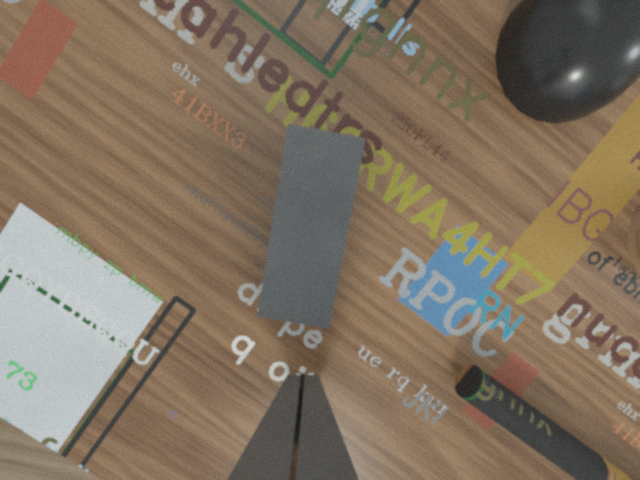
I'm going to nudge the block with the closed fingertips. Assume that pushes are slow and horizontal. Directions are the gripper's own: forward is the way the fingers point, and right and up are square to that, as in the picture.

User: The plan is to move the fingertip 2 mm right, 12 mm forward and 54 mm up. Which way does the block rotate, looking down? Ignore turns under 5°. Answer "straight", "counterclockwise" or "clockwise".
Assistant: straight
